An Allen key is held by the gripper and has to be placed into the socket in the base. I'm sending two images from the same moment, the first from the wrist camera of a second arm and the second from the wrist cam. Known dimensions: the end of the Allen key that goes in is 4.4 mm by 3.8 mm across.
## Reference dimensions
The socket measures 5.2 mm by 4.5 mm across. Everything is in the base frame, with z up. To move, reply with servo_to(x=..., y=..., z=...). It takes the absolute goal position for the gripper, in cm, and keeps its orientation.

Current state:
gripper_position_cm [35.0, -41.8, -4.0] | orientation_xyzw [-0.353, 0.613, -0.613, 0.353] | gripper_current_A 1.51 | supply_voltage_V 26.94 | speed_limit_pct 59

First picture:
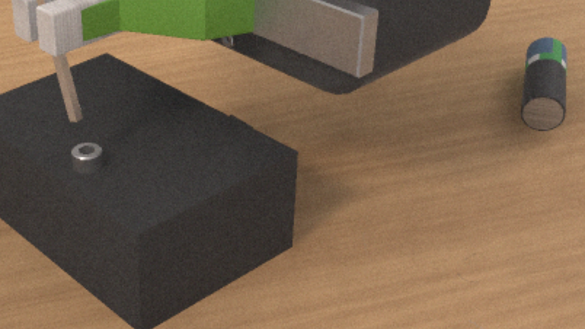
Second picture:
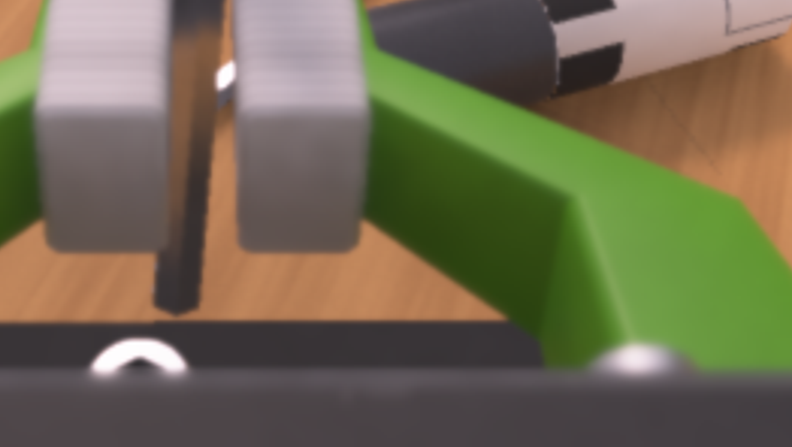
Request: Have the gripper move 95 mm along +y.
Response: servo_to(x=35.0, y=-32.3, z=-4.0)
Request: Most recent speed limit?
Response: 59%
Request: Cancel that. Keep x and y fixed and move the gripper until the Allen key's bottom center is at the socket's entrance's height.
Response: servo_to(x=35.0, y=-41.8, z=-4.9)
